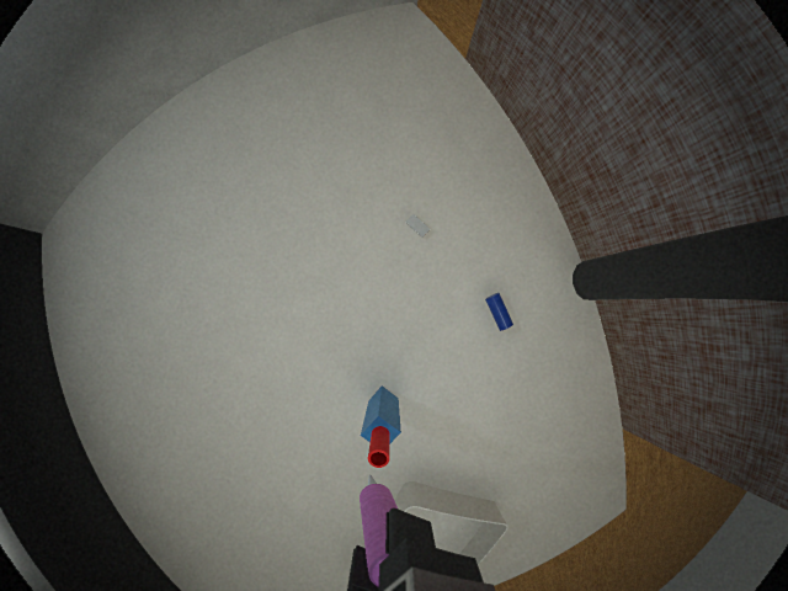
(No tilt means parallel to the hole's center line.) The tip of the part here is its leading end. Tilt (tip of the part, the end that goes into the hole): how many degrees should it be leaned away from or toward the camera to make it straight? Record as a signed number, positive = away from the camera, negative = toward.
-17°

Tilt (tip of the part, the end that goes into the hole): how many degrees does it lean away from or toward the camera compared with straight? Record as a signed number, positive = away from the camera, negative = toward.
17°

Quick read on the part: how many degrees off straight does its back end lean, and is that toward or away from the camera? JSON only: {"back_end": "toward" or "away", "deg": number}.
{"back_end": "toward", "deg": 17}

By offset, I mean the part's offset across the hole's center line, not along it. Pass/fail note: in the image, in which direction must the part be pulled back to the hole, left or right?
Right

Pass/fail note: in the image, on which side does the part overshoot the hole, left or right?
Left

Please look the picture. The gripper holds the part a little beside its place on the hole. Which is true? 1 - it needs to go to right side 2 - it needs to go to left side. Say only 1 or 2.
1

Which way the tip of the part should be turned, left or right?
It should be turned to the right.
